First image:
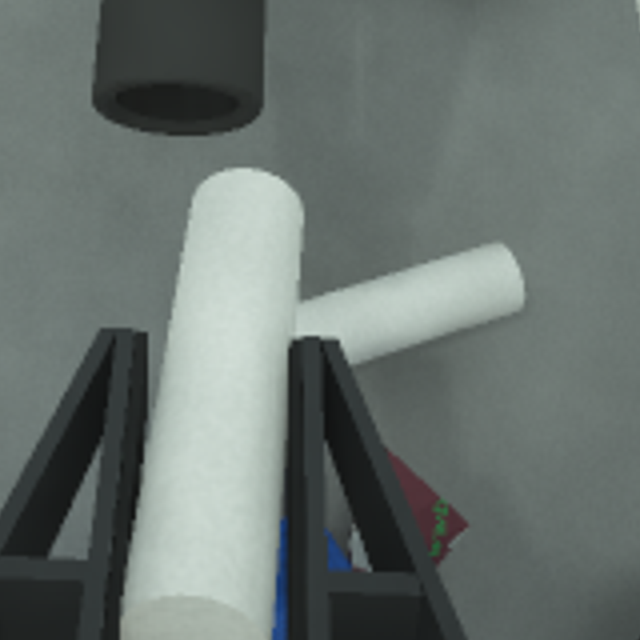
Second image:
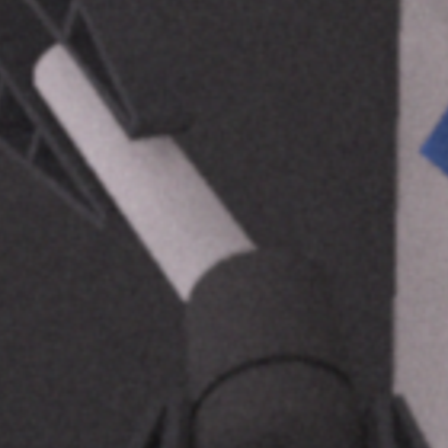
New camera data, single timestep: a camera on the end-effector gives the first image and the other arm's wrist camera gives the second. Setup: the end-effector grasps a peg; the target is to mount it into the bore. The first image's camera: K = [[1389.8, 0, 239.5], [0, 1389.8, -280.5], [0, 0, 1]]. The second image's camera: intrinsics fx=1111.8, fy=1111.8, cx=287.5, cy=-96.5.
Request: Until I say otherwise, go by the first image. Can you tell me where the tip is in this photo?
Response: (247, 213)
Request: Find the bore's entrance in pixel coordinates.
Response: (176, 109)
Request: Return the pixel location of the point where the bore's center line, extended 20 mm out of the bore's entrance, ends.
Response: (164, 307)
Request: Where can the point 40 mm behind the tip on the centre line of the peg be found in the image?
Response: (199, 590)
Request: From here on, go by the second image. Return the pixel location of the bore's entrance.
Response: (260, 301)
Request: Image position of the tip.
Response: (223, 278)
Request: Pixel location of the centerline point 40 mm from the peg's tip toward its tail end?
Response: (80, 82)
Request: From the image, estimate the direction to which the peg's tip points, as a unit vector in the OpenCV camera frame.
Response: [0.59, 0.57, -0.57]
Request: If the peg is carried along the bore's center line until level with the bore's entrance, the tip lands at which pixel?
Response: (230, 344)
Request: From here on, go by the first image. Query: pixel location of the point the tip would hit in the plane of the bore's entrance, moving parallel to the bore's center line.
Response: (250, 107)
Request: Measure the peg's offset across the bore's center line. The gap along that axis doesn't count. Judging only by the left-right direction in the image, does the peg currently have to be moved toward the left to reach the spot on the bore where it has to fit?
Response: Yes
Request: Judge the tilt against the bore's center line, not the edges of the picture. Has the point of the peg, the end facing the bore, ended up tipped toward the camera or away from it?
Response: Away from it
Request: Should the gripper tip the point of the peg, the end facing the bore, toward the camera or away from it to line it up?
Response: Toward the camera
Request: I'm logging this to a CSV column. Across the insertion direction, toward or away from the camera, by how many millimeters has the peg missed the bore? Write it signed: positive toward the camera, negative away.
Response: 1.7
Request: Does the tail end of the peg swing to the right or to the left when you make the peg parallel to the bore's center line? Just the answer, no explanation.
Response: right
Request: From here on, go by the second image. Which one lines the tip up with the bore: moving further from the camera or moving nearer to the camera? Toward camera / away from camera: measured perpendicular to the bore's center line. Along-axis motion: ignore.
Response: nearer
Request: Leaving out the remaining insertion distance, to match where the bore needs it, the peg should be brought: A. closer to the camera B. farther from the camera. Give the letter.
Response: A
